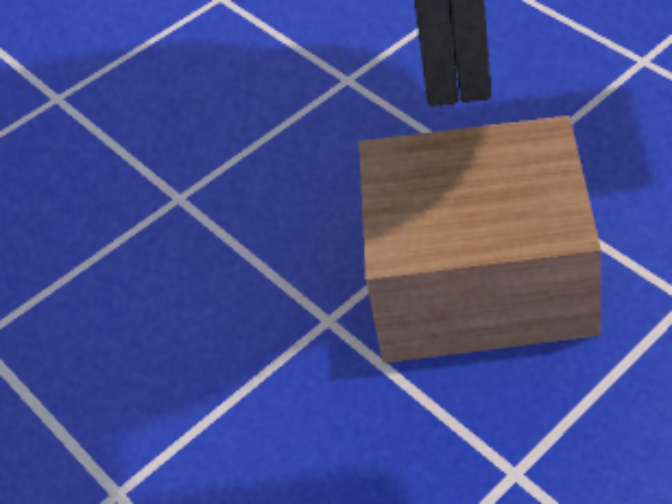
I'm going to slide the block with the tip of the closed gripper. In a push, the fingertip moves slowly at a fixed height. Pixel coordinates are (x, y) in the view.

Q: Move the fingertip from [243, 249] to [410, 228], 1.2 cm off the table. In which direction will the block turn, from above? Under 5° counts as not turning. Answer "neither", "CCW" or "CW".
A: neither
